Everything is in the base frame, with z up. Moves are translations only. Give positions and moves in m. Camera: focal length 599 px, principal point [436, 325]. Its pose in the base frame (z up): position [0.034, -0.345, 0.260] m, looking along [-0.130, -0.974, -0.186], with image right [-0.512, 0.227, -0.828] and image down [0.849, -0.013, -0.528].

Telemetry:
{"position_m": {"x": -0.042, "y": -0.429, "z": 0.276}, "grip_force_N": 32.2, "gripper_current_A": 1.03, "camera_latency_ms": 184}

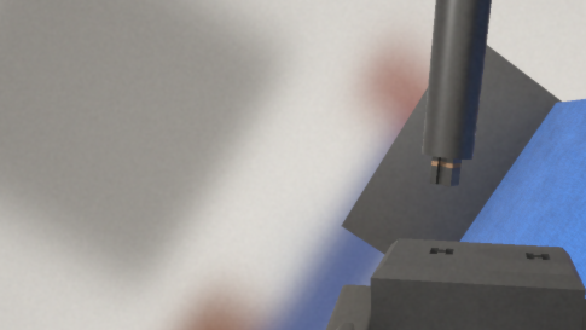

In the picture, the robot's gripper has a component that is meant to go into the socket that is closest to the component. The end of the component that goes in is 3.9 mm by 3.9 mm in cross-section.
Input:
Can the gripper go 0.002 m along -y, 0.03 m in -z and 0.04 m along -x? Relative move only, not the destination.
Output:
{"x": -0.040, "y": -0.002, "z": -0.030}
